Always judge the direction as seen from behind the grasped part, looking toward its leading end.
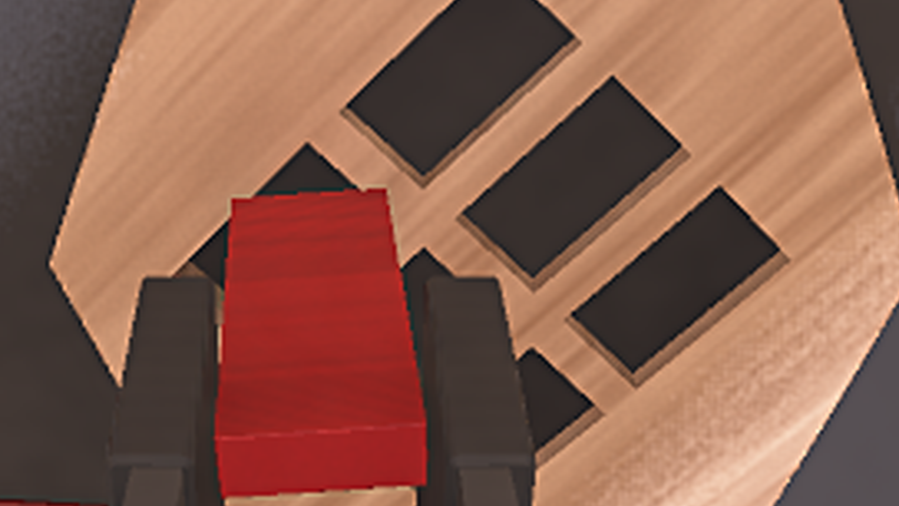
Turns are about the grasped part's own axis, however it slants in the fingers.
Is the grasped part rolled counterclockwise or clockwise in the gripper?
counterclockwise
